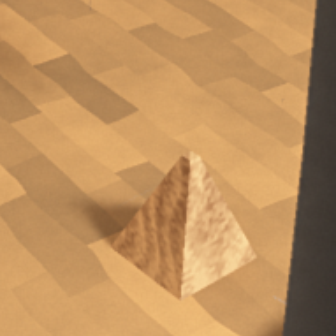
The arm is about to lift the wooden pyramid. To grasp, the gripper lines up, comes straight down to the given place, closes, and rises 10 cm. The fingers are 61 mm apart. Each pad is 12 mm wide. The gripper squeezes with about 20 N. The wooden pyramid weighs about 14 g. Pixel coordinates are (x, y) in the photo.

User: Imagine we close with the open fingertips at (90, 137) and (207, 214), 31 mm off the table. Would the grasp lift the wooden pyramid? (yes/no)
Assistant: yes
